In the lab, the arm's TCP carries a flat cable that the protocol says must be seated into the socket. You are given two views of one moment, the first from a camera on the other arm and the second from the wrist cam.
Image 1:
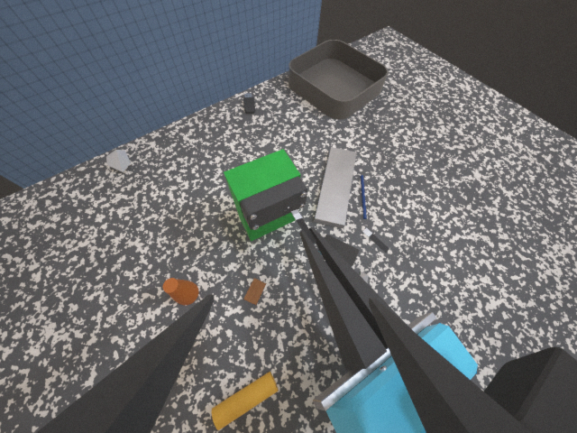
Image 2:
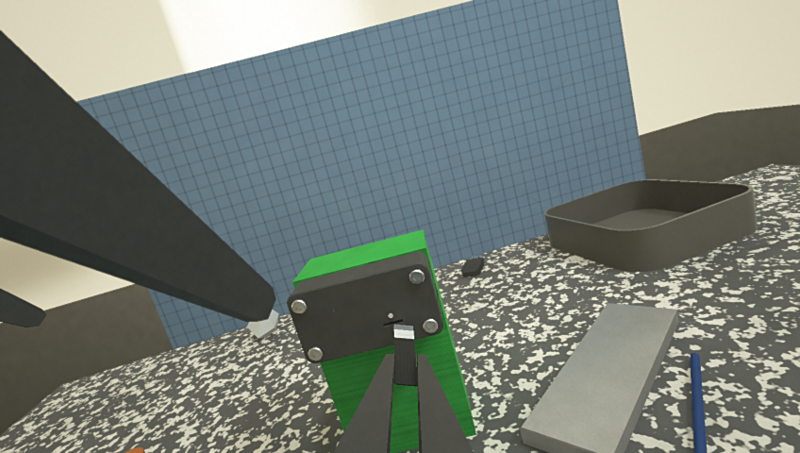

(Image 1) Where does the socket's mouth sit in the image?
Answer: [288, 209]
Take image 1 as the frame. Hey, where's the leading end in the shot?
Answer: [294, 210]
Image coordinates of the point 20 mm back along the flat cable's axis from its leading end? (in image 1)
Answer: [304, 227]
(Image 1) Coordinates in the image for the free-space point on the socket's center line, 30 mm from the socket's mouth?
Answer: [303, 234]
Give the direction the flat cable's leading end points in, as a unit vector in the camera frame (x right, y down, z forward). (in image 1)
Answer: [-0.49, -0.81, 0.32]
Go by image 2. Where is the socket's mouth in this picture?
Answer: [393, 323]
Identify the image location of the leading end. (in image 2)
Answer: [403, 325]
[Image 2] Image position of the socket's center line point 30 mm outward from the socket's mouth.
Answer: [389, 360]
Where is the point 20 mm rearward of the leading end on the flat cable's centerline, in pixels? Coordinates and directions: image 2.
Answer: [404, 353]
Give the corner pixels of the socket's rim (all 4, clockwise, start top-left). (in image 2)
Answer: [383, 324], [402, 319], [402, 322], [384, 326]
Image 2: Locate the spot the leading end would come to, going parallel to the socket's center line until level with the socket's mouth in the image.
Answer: [403, 322]
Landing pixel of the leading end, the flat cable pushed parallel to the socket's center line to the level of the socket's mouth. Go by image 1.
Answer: [292, 207]
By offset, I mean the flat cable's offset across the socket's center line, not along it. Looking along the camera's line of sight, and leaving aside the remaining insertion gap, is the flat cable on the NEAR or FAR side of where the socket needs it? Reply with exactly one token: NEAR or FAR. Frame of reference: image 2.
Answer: NEAR
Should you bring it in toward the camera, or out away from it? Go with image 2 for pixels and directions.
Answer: Out away from it
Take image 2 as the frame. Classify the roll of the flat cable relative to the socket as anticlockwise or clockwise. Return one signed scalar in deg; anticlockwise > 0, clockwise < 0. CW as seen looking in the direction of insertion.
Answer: -22
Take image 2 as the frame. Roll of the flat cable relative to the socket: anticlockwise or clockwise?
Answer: clockwise
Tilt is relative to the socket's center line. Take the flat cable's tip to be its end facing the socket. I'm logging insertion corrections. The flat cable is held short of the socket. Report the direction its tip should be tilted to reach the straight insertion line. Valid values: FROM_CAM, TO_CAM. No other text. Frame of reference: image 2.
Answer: FROM_CAM
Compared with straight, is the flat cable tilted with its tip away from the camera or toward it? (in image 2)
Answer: It's tilted with its tip toward the camera.
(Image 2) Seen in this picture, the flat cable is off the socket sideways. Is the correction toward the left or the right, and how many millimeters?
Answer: Toward the left, 4.6 mm
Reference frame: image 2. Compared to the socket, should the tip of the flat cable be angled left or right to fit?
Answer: Right.
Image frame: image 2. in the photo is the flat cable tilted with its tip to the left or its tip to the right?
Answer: left
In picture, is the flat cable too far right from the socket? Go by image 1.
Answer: Yes
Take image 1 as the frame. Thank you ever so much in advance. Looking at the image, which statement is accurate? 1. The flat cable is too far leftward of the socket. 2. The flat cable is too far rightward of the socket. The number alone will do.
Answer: 2
